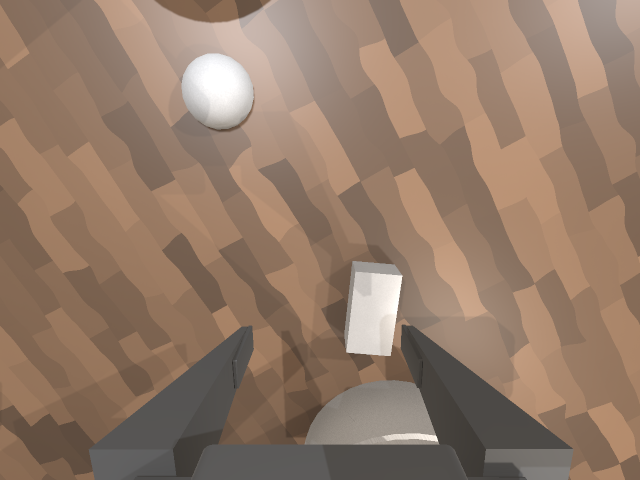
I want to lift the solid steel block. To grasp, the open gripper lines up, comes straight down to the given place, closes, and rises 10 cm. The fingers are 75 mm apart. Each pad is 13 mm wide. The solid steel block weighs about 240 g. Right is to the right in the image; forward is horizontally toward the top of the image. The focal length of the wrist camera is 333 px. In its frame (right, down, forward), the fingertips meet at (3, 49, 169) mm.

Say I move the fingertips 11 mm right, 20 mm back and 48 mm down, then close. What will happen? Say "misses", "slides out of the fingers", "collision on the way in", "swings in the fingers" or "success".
success

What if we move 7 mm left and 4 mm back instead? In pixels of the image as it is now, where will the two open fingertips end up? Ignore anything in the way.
(239, 344) and (386, 343)

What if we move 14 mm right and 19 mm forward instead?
(279, 303) and (430, 301)
